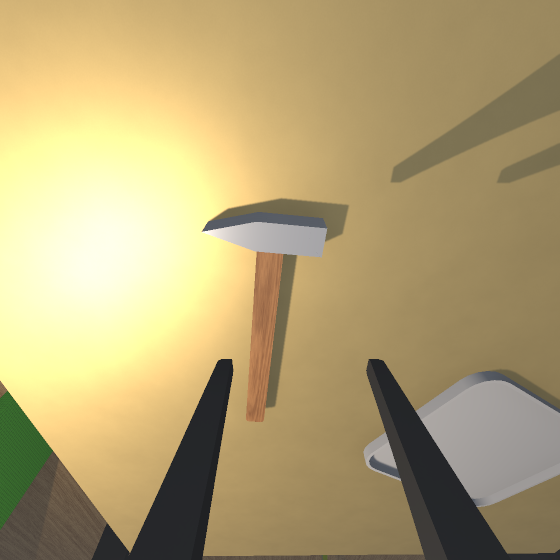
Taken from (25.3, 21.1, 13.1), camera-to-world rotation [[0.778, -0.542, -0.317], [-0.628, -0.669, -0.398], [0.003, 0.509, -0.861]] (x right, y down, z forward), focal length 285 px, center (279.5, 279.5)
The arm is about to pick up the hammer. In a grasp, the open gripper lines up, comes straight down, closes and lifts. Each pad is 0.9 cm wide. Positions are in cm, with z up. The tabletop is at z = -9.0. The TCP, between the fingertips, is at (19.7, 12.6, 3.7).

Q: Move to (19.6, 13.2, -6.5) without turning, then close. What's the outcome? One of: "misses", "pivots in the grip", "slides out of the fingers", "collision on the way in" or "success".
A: misses

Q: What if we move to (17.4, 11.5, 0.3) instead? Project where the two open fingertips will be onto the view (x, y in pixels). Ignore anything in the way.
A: (225, 349) and (328, 349)

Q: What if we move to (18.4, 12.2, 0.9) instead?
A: (227, 341) and (337, 341)
